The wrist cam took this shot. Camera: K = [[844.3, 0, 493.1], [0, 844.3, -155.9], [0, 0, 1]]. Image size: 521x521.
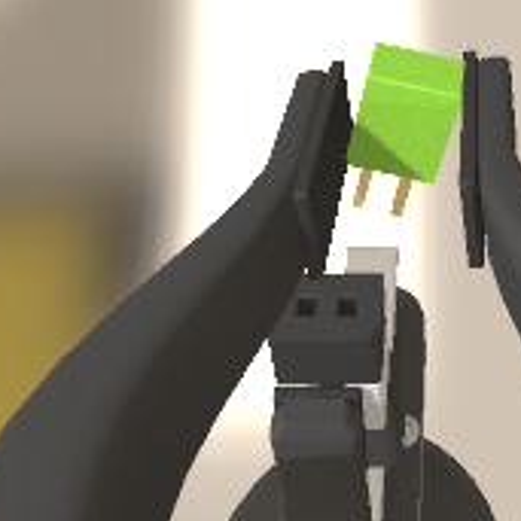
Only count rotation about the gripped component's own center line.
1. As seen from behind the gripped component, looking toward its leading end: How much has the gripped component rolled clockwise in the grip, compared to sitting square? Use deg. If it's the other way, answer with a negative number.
4.2
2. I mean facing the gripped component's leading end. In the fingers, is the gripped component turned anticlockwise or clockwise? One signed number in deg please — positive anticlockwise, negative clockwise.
4.2
